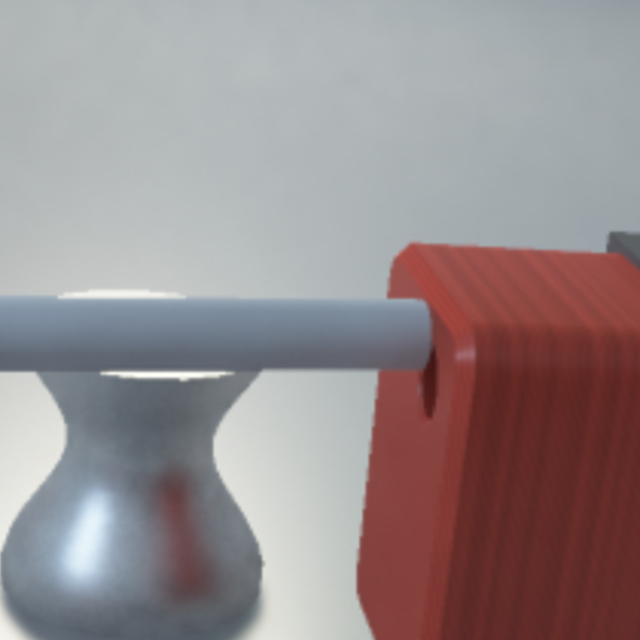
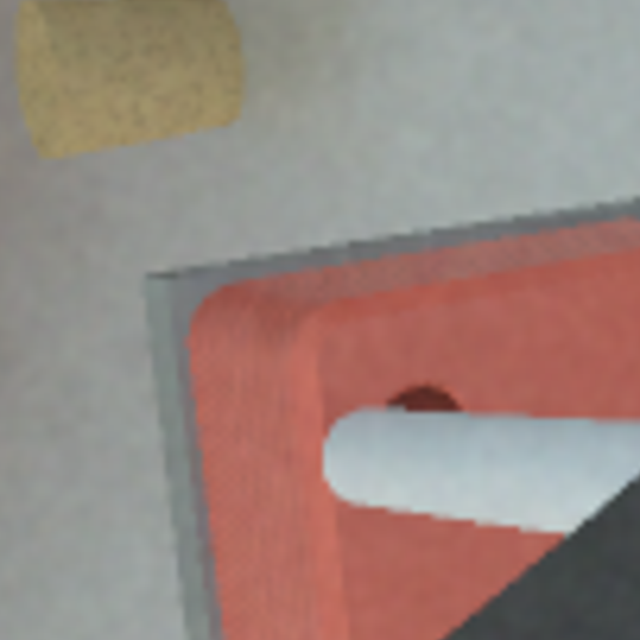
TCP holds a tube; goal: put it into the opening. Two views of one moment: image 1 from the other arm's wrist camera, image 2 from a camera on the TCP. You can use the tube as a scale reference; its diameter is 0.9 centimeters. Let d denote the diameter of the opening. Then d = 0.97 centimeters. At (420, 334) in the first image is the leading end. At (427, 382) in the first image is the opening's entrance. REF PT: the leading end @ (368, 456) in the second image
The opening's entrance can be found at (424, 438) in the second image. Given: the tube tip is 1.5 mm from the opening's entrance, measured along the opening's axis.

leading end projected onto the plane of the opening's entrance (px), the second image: (362, 454)
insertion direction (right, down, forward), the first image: [0.97, 0.01, 0.26]
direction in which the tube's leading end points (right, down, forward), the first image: [0.95, -0.03, 0.32]
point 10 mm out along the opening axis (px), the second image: (466, 450)
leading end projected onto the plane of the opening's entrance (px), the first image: (432, 335)
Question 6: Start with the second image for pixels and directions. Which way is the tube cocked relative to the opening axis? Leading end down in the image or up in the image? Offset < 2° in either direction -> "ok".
down
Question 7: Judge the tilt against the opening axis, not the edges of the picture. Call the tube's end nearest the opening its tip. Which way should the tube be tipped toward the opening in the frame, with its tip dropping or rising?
rising
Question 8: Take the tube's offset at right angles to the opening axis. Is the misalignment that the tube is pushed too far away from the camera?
No
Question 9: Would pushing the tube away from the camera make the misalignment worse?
No
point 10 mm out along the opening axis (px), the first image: (351, 379)
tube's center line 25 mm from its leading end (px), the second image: (478, 467)
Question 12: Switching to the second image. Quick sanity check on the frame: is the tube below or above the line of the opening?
Below
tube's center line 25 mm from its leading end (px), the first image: (228, 334)
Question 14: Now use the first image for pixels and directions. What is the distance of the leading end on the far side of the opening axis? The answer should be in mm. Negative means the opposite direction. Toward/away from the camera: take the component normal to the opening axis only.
-2
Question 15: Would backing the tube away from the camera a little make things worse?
No
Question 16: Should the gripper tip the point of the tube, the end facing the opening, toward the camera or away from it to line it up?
Toward the camera
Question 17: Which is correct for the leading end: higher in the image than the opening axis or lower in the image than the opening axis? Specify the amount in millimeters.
6 mm higher
